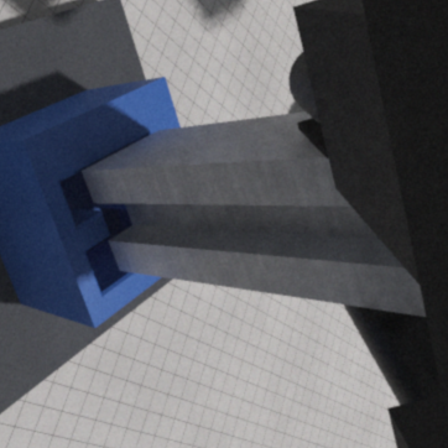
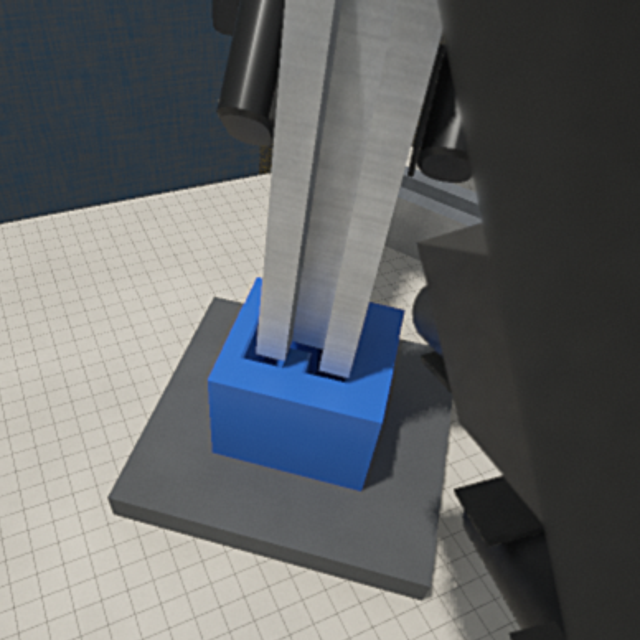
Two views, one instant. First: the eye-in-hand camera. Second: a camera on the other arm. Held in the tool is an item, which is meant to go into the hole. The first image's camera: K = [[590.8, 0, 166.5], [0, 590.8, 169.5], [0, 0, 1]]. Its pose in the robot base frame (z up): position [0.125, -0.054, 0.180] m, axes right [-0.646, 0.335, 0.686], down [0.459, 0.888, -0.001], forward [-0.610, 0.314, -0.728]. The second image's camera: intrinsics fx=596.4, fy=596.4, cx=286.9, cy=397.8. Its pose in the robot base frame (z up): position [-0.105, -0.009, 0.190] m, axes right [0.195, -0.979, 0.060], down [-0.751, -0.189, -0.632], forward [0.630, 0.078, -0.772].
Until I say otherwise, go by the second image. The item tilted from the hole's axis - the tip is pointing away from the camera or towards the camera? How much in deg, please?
0°
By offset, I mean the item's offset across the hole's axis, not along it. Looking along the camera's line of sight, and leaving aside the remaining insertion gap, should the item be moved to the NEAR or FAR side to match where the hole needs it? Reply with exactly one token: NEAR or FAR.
FAR
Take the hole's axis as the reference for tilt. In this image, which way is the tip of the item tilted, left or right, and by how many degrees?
Left, 2 degrees
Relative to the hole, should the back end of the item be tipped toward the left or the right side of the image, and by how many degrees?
Toward the left side, 2 degrees
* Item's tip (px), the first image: [140, 198]
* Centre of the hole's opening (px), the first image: [127, 211]
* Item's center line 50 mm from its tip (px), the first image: [287, 198]
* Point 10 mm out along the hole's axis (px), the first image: [150, 213]
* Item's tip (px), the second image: [312, 333]
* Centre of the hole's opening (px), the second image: [305, 333]
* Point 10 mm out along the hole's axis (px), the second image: [308, 311]
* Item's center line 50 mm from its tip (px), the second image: [338, 195]
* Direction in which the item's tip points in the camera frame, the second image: [-0.10, 0.63, 0.77]
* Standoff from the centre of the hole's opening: 3.7 mm
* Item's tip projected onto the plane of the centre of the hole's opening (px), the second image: [311, 341]
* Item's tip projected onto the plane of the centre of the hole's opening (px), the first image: [131, 197]
